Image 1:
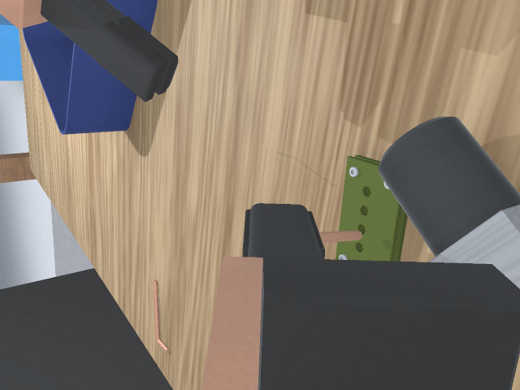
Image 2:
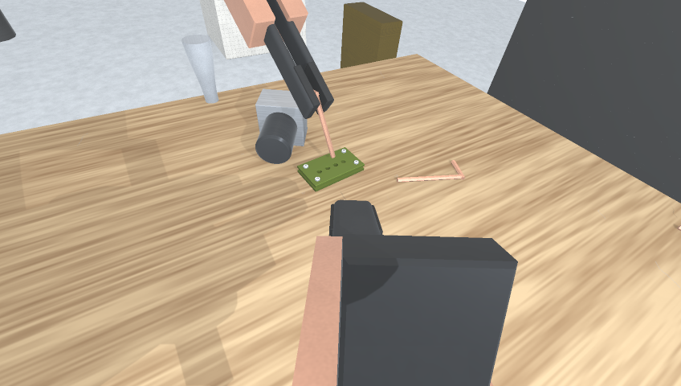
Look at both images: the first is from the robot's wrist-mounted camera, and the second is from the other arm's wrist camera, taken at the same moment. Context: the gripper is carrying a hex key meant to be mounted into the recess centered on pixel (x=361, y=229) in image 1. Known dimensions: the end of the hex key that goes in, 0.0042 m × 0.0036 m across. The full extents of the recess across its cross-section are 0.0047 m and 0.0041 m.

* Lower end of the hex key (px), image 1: x=358, y=235
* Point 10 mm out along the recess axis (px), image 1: x=345, y=233
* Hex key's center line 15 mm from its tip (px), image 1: x=337, y=236
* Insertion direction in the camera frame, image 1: [0.81, -0.14, 0.57]
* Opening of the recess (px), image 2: x=335, y=164
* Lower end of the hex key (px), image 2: x=333, y=156
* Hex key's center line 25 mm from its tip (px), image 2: x=326, y=133
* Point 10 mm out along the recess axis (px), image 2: x=336, y=155
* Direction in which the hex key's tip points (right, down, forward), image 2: [0.20, 0.67, 0.71]
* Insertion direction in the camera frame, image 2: [-0.06, 0.70, 0.71]
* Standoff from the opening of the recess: 6.2 mm
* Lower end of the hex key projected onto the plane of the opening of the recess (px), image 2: x=332, y=162
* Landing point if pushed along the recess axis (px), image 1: x=368, y=232

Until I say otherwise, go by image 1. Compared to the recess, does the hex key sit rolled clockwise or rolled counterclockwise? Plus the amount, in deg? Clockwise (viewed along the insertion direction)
Hard to tell from this view: probably between 23° clockwise and 11° counterclockwise. A closer look or another angle would help.

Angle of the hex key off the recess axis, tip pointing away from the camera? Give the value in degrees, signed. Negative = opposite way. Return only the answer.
+13

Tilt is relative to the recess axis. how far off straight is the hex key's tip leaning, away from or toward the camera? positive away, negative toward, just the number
+13°

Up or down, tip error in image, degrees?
Down 7°

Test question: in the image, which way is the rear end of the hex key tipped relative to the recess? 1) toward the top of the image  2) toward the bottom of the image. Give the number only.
1

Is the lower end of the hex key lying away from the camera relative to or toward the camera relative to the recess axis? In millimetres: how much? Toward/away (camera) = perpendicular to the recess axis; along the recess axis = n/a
3.5 mm toward
